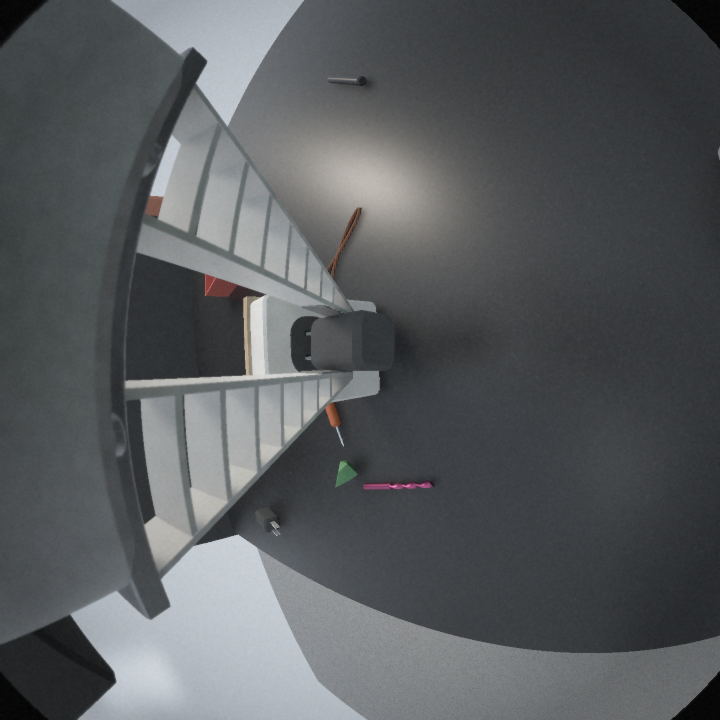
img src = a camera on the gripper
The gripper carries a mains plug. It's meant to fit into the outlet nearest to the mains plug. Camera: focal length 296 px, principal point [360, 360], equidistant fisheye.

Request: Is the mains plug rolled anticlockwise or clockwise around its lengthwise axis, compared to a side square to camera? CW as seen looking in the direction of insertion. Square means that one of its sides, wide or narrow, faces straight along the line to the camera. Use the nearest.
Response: clockwise
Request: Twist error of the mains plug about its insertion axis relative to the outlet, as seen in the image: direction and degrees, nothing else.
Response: clockwise 4.2°
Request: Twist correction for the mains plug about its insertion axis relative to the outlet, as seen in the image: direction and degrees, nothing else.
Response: counterclockwise 4.2°
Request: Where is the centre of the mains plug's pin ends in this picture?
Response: [310, 346]
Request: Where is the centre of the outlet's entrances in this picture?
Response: [311, 345]
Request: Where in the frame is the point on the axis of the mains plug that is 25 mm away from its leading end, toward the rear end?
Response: [339, 344]
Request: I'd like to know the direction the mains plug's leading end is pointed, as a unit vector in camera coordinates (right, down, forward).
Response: [-0.67, 0.01, 0.74]
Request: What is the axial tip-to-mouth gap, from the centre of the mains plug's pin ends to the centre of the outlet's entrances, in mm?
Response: 0.3 mm
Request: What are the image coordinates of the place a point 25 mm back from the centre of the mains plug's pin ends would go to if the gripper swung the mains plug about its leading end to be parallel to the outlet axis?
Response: [338, 344]
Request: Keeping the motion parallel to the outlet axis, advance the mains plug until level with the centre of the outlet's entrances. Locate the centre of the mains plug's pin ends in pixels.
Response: [310, 346]
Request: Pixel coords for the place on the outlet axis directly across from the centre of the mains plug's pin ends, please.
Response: [311, 345]
